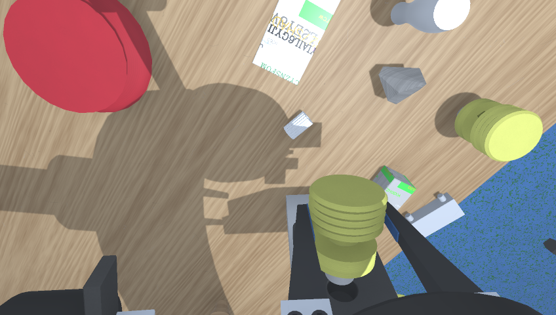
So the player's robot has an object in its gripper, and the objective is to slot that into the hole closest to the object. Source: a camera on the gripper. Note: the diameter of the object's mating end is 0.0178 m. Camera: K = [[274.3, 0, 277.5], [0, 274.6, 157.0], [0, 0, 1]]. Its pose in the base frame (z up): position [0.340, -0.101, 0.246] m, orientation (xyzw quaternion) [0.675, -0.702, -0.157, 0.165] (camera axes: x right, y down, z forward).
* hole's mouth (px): (342, 287)
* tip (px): (339, 274)
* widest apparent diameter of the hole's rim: 32 px
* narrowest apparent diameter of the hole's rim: 25 px
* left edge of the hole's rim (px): (327, 284)
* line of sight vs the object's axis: 48 degrees
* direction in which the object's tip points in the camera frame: [0.00, 0.94, 0.35]
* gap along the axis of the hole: 10.1 mm
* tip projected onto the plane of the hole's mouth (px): (338, 285)
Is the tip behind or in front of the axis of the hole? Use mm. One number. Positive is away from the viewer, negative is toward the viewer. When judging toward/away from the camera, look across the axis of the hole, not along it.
0.9
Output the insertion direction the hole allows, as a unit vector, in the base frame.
[-1.00, 0.00, 0.00]
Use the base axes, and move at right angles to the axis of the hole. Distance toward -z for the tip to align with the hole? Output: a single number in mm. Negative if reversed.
-1.6
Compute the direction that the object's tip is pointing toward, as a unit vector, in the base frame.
[-0.99, 0.03, 0.11]
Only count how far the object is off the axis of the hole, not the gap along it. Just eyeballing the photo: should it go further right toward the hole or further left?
It should go further right.
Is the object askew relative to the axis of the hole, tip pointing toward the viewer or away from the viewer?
toward
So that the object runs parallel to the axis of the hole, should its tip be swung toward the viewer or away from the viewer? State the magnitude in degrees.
6 degrees away
